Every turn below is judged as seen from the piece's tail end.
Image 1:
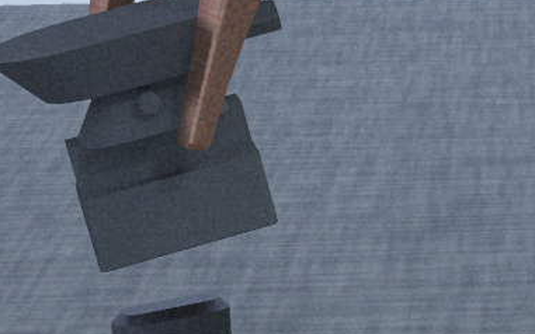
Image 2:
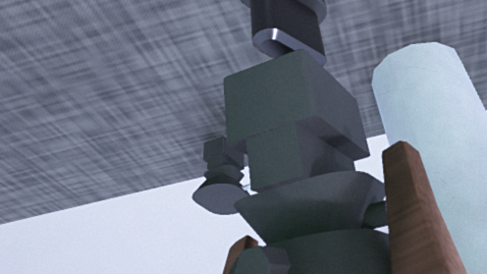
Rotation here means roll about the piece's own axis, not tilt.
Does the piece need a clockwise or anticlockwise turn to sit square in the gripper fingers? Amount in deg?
18.4 deg anticlockwise
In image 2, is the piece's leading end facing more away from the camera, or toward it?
away
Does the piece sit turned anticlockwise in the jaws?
no
